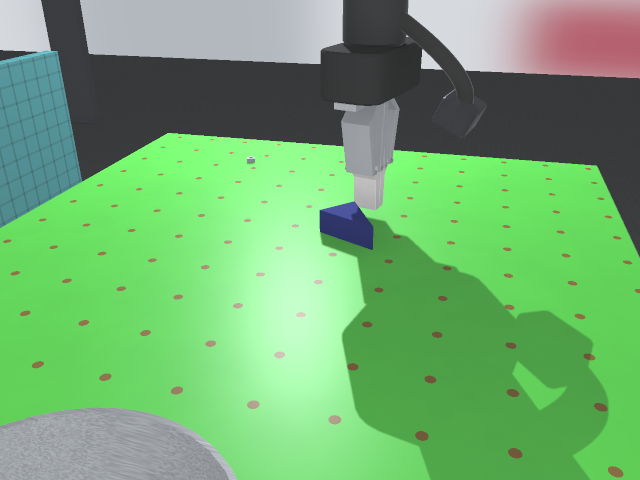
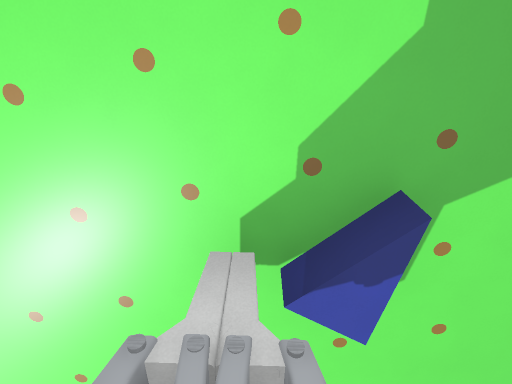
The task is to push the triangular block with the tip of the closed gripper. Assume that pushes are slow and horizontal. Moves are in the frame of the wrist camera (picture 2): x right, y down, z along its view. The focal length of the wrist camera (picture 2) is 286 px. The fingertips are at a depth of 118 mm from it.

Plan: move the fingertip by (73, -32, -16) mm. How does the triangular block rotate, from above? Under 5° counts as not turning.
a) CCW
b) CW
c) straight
b
